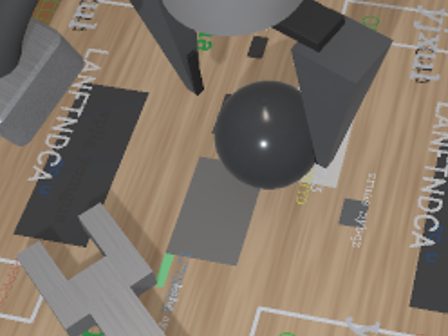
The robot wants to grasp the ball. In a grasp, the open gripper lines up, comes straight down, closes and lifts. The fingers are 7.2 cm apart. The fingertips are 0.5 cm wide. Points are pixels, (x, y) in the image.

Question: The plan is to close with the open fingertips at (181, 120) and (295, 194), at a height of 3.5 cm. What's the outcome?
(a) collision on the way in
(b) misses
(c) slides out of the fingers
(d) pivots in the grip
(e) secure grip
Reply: c
